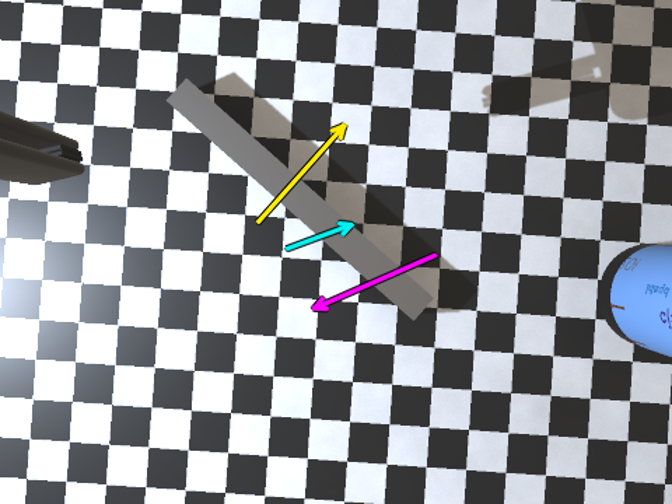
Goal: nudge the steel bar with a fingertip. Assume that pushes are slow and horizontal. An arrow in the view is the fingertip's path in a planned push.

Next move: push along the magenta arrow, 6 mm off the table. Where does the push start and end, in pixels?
From [435, 255] to [314, 308]

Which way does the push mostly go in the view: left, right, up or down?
left

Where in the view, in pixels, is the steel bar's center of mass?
[299, 200]

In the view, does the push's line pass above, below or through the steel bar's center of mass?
Below it

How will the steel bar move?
It slides, and turns clockwise by about 30° (seen from above).
